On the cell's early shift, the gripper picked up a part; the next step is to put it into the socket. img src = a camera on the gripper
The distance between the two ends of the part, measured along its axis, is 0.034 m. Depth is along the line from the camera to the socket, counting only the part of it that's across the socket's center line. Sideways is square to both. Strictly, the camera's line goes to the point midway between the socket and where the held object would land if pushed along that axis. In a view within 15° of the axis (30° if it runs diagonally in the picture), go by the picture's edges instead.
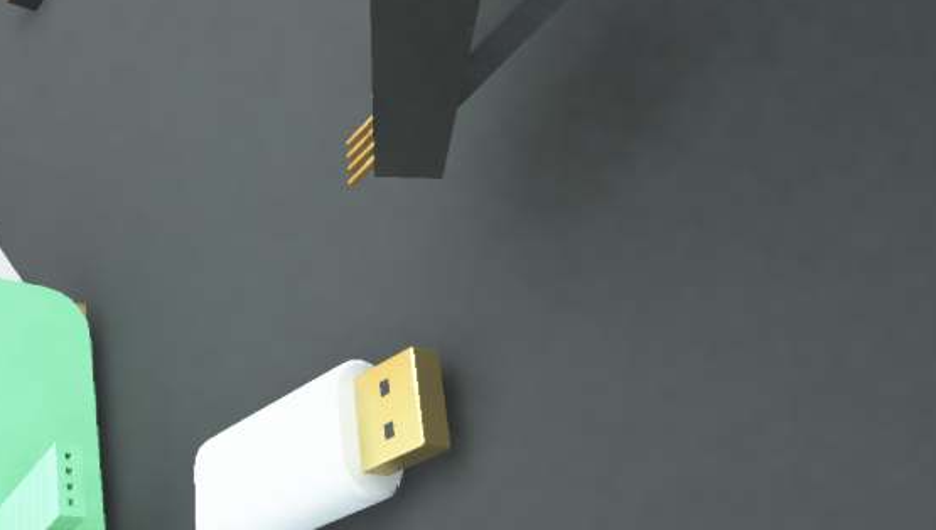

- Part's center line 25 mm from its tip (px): (495, 16)
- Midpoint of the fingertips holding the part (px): (406, 119)
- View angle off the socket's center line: 37.2°
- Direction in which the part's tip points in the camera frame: [-0.61, 0.65, 0.45]
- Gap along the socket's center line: 76.3 mm
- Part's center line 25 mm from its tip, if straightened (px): (482, 15)
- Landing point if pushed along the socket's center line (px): (70, 478)
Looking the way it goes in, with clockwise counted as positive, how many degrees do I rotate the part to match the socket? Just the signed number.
-16.1
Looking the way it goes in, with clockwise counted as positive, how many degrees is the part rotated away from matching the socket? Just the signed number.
+16.1
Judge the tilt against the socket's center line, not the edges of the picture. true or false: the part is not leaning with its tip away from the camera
true
